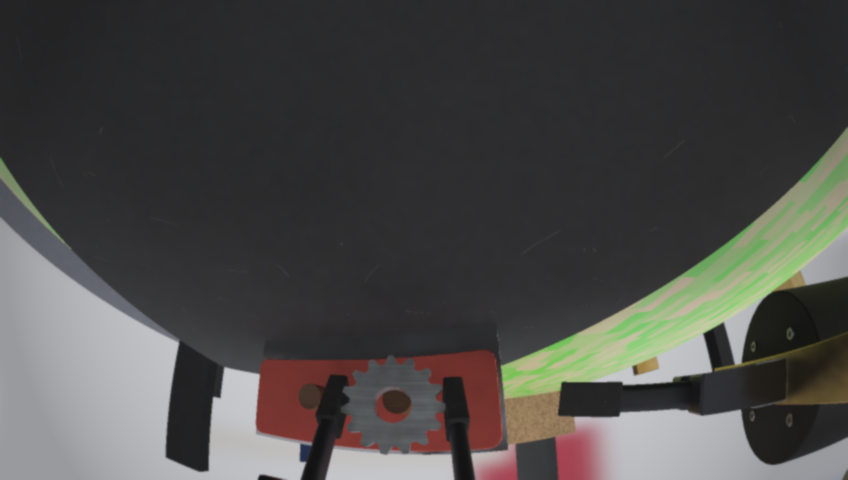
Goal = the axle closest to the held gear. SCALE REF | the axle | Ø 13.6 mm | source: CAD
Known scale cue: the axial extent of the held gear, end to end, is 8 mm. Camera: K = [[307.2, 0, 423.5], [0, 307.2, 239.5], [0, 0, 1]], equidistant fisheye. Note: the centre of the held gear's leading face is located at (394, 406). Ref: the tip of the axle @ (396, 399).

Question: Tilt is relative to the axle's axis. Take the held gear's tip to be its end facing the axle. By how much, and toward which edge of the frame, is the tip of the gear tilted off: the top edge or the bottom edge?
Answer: 7° toward the bottom edge

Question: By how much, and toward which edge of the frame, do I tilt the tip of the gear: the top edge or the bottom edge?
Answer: 7° toward the top edge
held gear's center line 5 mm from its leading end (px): (393, 405)

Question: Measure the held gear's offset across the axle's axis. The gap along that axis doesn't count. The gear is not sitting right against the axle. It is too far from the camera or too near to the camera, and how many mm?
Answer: Too near to the camera, by 4 mm.

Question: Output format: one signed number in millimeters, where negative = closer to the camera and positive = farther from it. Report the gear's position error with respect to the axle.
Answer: -4
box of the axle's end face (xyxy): [382, 384, 411, 413]
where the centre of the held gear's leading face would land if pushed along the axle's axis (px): (404, 408)
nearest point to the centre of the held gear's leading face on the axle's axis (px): (385, 397)
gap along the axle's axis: 13 mm

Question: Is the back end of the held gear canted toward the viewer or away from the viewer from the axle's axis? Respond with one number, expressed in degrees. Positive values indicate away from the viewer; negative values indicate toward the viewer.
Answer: -16

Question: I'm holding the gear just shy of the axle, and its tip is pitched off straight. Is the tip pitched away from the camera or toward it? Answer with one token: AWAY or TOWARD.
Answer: AWAY
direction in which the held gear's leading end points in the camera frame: [-0.01, 0.61, 0.79]
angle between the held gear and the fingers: 53°

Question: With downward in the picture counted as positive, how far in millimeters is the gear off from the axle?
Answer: +4 mm

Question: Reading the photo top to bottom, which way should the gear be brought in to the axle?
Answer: Toward the top
